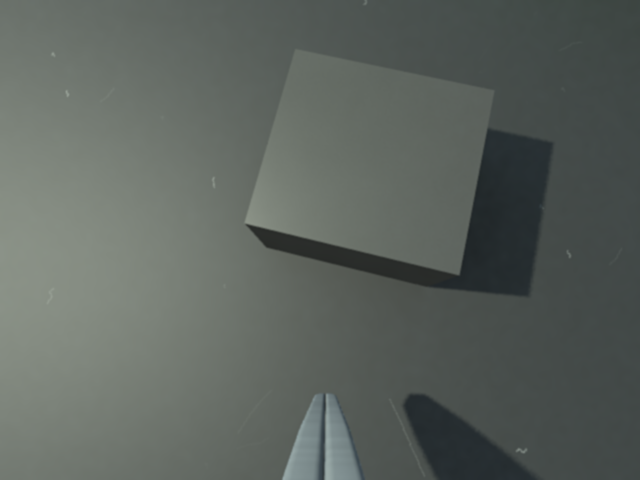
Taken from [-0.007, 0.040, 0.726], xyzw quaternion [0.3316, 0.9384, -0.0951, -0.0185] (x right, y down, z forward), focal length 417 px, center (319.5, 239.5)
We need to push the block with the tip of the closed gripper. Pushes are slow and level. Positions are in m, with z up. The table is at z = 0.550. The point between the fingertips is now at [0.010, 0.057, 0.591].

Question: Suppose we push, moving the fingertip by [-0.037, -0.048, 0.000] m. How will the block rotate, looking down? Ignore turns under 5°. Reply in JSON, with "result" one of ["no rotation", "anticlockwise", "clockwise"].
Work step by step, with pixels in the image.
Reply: The push goes from [325, 398] to [323, 207].
In the image, it goes mostly up.
The center of mass is at [366, 178]. Projected to the push's height, it's at [370, 160].
The push's line passes left of the center of mass.
Pushing up, left of the center of mass, turns it clockwise.
Answer: {"result": "clockwise"}

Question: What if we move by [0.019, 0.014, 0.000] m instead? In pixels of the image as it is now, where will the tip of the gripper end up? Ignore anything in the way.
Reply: [305, 478]

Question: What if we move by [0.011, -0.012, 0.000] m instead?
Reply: [273, 391]
